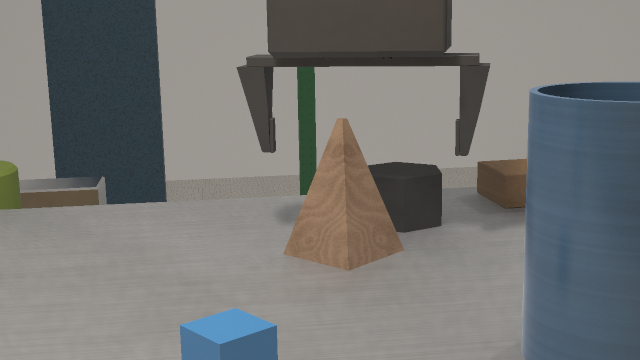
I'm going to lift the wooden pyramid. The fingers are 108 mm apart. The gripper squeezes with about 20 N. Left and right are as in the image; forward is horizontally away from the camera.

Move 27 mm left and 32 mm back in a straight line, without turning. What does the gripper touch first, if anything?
Nothing
